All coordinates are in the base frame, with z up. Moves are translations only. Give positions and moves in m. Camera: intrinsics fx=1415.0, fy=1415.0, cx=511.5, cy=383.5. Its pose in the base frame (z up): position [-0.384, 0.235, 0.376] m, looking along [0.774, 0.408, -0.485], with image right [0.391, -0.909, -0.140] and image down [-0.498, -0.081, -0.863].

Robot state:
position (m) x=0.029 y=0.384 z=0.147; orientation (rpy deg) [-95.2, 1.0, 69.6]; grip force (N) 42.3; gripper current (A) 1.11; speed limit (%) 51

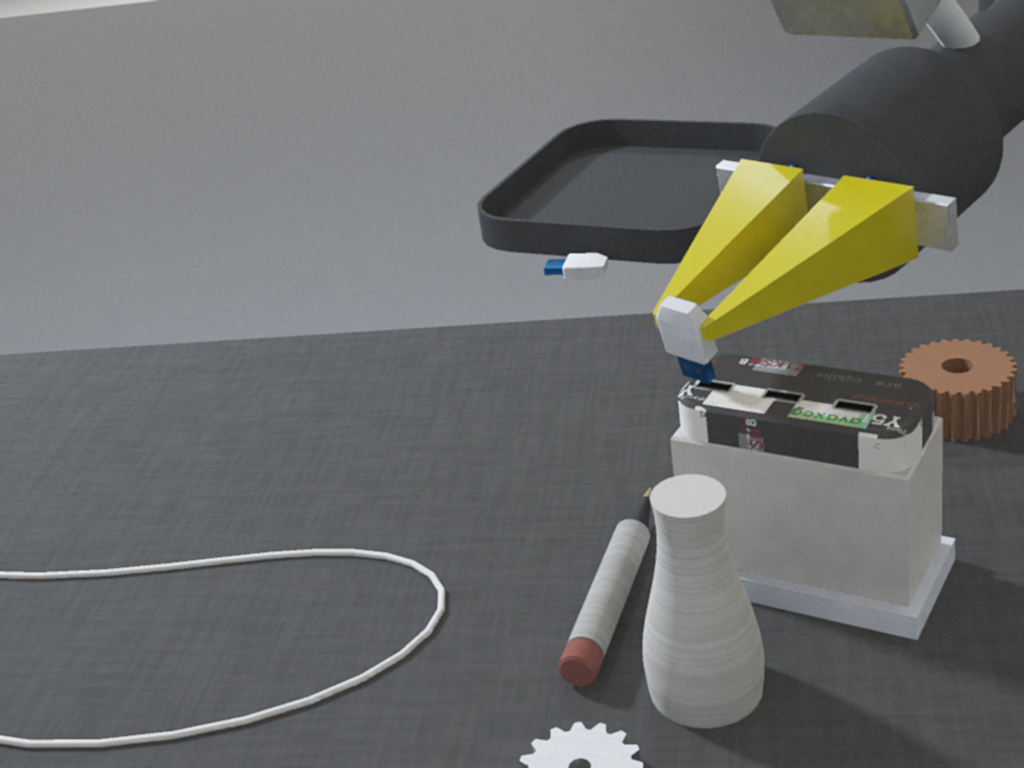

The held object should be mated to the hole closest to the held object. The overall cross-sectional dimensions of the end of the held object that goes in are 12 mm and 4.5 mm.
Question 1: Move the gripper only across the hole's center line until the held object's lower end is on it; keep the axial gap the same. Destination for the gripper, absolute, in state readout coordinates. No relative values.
x=0.028 y=0.378 z=0.147
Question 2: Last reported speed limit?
51%
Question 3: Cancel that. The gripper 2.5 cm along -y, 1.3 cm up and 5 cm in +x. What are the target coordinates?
x=0.079 y=0.359 z=0.160
